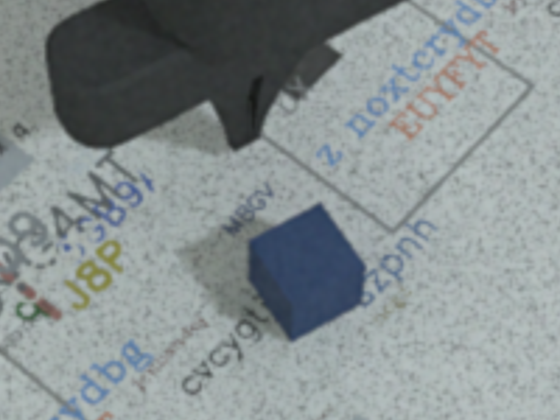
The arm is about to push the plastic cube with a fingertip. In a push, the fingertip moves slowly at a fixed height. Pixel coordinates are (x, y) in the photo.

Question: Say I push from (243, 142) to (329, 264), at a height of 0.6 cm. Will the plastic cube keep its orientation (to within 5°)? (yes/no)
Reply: no

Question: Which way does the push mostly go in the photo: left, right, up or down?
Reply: down
